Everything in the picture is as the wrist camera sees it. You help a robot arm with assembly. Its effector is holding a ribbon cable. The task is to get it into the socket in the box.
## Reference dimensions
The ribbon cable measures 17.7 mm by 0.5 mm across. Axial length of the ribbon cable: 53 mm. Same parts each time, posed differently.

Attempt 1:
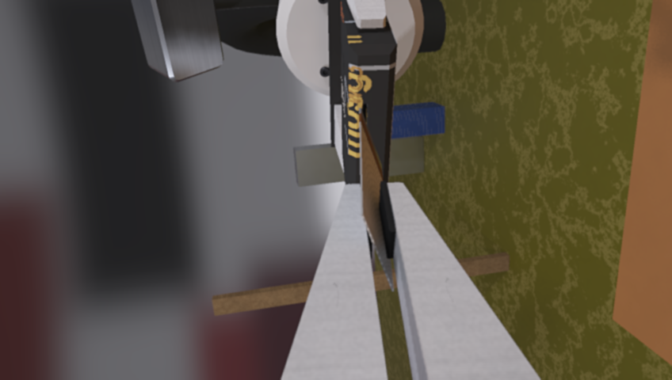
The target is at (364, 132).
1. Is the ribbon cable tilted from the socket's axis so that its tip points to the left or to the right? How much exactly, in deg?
Right, 3°
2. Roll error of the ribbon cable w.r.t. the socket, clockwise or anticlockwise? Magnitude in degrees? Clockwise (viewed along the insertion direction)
Anticlockwise, 20°
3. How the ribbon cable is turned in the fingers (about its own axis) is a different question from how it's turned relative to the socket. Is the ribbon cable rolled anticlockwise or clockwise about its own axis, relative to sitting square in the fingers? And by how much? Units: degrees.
Anticlockwise, 19°
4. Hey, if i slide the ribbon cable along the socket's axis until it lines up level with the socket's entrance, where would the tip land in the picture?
(366, 115)

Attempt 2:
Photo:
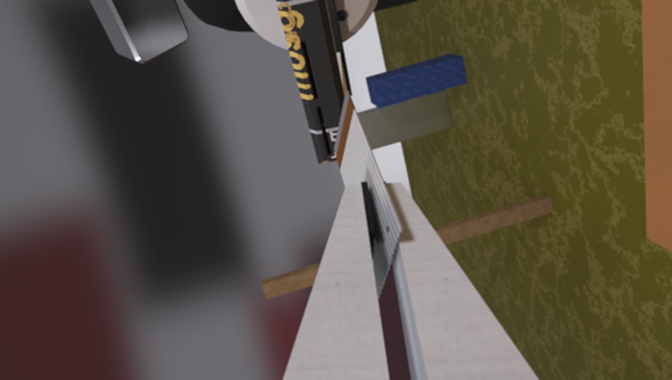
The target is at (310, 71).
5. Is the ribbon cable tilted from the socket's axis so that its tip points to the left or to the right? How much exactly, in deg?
Left, 4°
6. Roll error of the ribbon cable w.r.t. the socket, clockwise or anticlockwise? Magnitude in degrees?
Clockwise, 21°
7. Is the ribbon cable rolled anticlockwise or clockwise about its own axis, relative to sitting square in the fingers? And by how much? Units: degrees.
Clockwise, 11°
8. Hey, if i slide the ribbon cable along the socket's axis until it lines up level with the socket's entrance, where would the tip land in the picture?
(334, 85)

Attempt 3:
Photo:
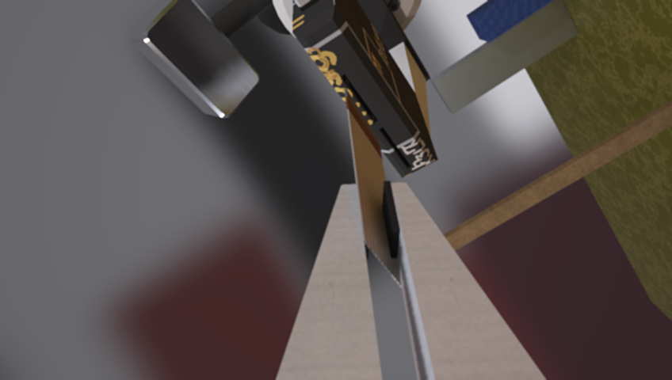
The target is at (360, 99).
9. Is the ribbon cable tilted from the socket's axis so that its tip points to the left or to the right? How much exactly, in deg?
Right, 1°
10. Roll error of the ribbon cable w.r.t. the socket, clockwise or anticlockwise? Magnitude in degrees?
Clockwise, 3°
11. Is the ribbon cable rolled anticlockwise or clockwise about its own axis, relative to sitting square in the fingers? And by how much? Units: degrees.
Anticlockwise, 30°
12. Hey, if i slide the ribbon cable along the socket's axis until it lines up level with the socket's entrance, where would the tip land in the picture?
(358, 93)
